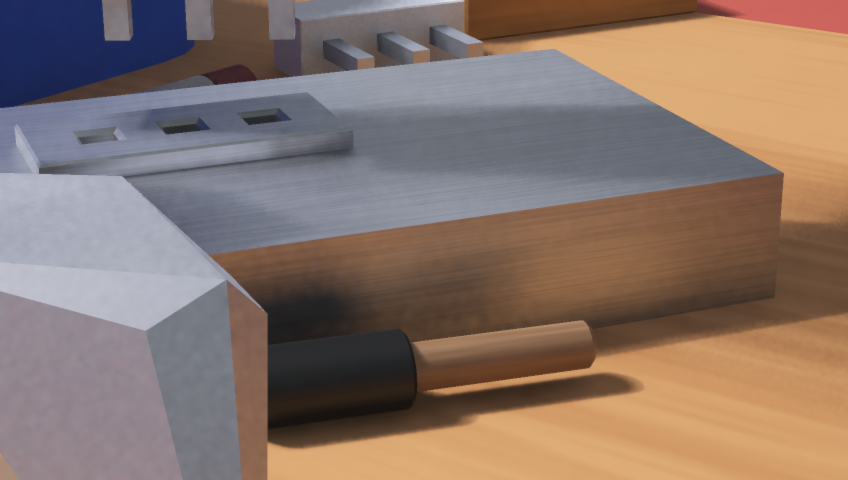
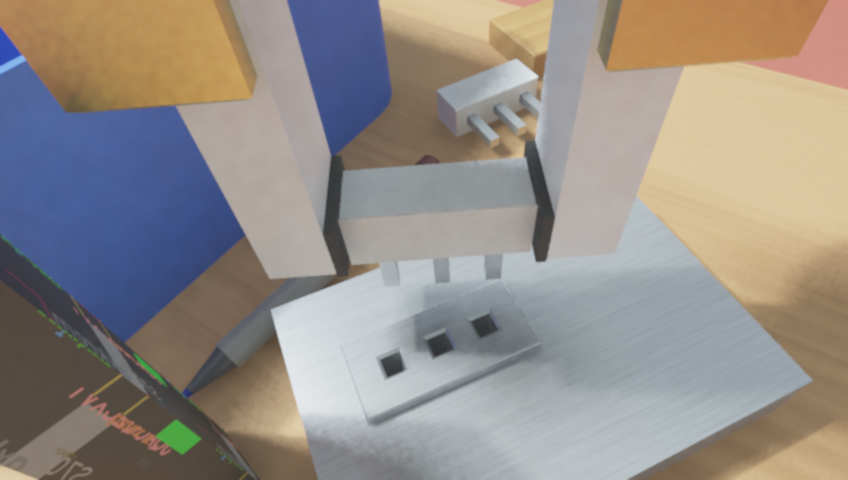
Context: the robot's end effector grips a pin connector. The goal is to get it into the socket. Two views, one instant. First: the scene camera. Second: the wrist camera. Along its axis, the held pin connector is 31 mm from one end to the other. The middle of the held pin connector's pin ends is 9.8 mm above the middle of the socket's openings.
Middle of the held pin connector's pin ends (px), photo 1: [200, 36]

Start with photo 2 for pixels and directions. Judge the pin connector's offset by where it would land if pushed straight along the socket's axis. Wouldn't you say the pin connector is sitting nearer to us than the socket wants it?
No
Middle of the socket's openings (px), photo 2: [439, 343]
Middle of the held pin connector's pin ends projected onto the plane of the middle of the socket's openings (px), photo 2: [443, 298]

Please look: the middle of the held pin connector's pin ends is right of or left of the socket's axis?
Right
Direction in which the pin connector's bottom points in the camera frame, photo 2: [0.06, 0.62, 0.78]
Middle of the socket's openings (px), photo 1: [182, 125]
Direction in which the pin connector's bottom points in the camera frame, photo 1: [0.00, 0.93, 0.36]
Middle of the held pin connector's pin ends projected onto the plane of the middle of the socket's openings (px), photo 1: [204, 100]
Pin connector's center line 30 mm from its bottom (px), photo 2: [435, 190]
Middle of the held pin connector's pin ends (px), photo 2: [442, 276]
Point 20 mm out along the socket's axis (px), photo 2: [435, 299]
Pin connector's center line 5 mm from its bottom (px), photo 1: [199, 3]

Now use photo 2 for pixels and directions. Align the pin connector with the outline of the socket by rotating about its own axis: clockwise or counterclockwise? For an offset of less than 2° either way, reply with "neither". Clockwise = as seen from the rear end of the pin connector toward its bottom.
Counterclockwise

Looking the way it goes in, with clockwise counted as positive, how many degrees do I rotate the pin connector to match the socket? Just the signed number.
-21
